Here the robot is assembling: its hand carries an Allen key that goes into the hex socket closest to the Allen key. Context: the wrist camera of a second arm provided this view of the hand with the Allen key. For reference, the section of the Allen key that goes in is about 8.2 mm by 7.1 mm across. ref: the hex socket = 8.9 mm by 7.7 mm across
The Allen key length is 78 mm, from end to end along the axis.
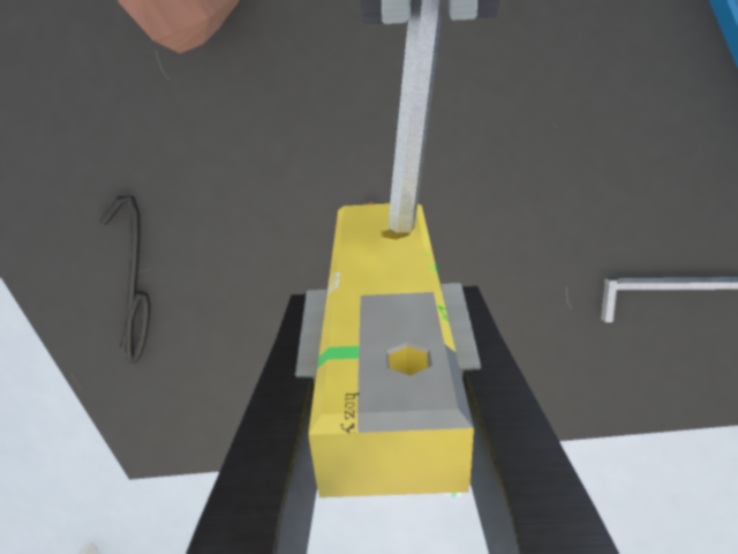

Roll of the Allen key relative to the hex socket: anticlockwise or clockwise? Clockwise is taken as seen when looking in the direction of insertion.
clockwise

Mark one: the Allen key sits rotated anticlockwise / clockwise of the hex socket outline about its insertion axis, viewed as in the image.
clockwise

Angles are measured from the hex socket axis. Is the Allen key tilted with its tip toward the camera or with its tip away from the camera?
It's tilted 2° with its tip toward the camera.

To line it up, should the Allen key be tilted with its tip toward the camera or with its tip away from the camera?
Tilt it 2° with its tip away from the camera.

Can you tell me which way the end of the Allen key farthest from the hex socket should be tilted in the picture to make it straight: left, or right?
Left

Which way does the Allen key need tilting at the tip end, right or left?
Right
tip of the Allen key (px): [401, 229]
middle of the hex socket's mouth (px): [395, 232]
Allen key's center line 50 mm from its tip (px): [422, 44]
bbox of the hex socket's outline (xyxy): [382, 226, 408, 238]
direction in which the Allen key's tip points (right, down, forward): [-0.07, 0.87, 0.48]

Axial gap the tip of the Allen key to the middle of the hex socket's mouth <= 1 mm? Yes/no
yes
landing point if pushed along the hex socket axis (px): [401, 231]
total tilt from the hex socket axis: 8°
